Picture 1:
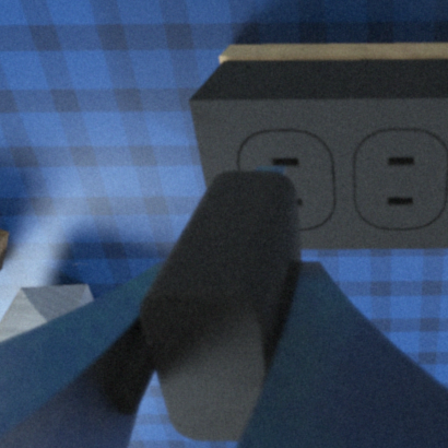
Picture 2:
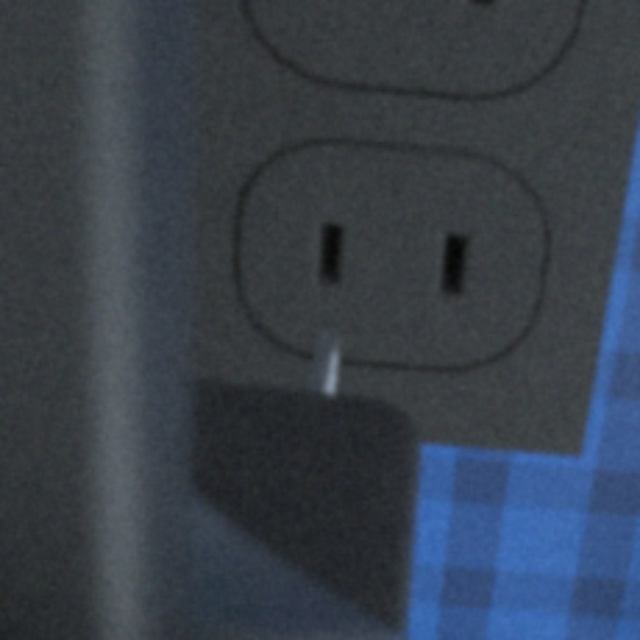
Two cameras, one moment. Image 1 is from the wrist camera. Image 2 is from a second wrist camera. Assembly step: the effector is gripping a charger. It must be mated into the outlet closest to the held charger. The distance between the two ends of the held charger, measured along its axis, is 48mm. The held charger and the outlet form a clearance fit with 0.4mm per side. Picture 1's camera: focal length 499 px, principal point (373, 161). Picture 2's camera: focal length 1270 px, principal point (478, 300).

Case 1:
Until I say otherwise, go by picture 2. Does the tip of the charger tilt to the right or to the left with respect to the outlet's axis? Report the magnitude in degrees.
right, 1°
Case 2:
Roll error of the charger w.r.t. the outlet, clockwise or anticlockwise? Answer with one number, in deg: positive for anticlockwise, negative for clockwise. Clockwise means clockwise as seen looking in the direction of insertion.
-1
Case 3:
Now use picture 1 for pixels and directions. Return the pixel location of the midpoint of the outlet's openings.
(287, 182)
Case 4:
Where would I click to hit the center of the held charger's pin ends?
(274, 193)
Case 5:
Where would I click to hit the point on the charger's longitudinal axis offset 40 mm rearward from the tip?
(227, 331)
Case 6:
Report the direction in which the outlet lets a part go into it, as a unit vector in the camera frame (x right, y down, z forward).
[0.00, -0.48, 0.88]
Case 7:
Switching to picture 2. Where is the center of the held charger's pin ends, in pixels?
(254, 353)
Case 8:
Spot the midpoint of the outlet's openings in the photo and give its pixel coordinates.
(391, 261)
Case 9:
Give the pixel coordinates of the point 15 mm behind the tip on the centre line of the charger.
(221, 455)
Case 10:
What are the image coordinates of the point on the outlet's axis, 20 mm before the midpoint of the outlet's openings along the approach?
(377, 363)
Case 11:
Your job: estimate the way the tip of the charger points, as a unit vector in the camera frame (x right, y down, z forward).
[0.01, -0.48, 0.87]
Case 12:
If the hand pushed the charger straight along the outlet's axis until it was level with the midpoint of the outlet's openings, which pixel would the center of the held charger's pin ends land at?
(287, 239)
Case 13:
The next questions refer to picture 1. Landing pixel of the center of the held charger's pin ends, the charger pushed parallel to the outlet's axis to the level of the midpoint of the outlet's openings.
(289, 147)
